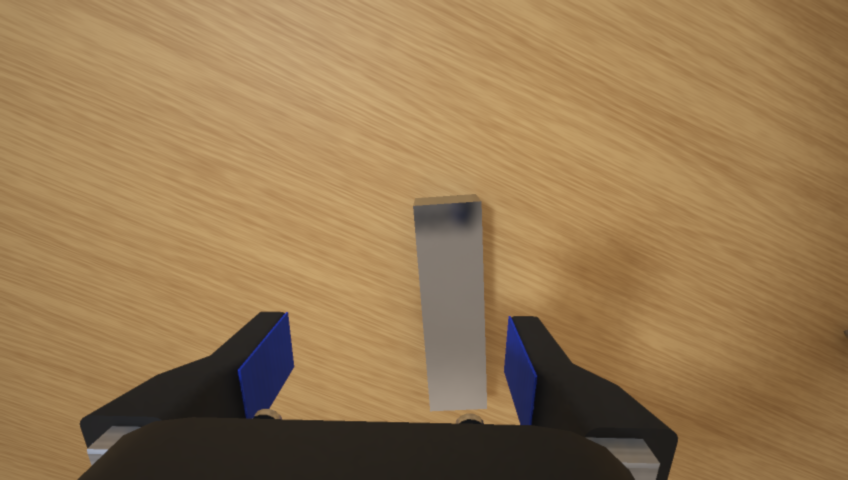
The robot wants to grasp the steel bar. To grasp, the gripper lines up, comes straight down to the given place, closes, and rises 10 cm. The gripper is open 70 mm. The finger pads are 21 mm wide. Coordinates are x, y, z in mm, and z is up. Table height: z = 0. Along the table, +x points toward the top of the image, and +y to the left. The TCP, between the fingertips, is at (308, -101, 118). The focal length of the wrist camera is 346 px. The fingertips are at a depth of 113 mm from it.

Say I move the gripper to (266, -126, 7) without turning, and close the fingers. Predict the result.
It's held firmly, and lifts cleanly.
